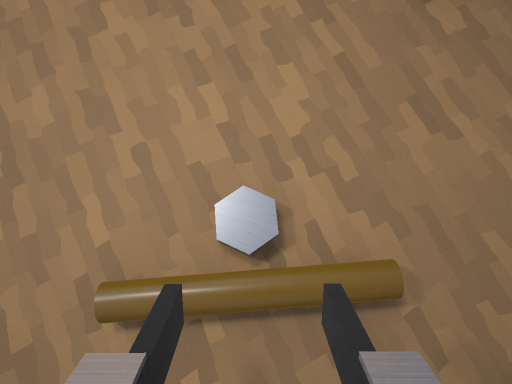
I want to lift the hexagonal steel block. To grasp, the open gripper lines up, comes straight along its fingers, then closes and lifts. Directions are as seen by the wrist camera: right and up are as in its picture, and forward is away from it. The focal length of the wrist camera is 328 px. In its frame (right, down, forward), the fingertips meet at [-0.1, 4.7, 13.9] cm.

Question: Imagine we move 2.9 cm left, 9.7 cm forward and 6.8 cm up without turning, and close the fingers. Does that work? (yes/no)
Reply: no

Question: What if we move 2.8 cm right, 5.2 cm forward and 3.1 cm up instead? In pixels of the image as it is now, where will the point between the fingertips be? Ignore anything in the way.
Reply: [301, 220]

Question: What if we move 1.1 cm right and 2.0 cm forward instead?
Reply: [275, 288]
